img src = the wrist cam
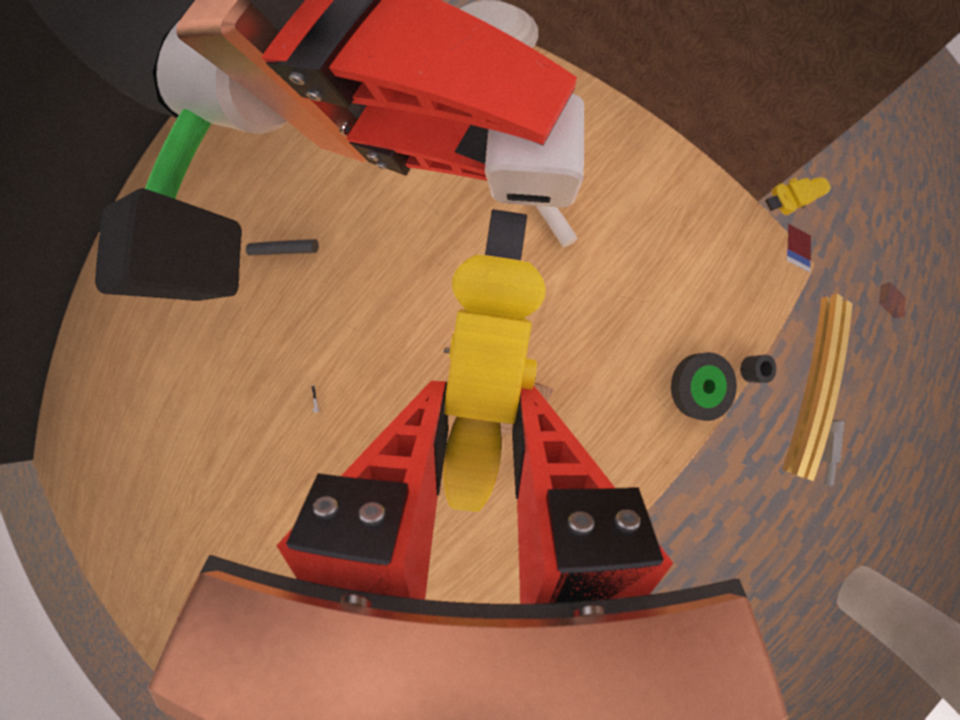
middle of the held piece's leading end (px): [509, 212]
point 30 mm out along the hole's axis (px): [520, 315]
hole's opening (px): [528, 198]
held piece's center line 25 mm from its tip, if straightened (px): [502, 306]
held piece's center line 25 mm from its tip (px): [495, 305]
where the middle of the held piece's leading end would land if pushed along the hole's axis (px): [510, 202]

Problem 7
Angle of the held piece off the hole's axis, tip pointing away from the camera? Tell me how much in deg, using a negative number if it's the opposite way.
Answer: -5

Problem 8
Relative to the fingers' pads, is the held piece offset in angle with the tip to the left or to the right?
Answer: right

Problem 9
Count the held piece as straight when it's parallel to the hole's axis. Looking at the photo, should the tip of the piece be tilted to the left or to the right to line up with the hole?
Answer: To the left.

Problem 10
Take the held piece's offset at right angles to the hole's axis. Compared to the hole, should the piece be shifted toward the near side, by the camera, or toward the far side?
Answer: Toward the near side, 5 mm.

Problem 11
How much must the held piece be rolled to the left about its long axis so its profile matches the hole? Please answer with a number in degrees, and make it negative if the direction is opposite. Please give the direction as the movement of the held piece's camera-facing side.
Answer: 6
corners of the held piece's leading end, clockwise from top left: [492, 208], [527, 214], [525, 216], [492, 211]
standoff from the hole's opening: 3 mm
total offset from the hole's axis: 7 mm
